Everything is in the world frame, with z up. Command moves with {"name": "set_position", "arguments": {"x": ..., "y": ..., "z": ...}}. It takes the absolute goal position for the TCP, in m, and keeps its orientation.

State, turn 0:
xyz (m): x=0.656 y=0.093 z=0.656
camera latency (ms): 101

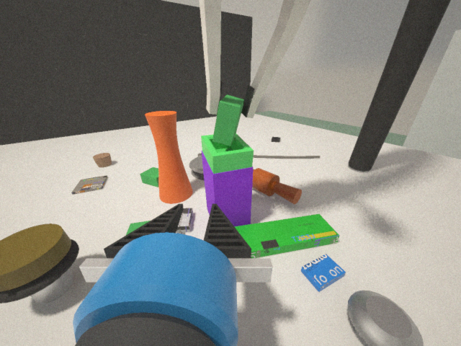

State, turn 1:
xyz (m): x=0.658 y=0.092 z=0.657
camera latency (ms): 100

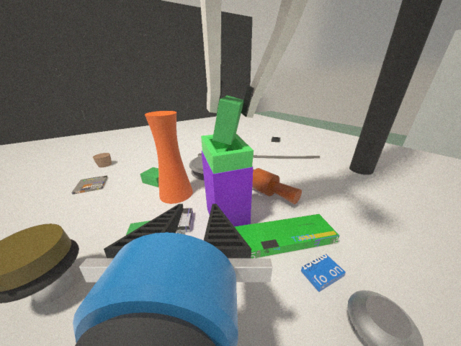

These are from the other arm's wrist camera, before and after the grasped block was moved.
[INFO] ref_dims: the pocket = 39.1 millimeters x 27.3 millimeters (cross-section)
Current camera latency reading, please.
100 ms
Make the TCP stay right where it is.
{"name": "set_position", "arguments": {"x": 0.658, "y": 0.092, "z": 0.657}}
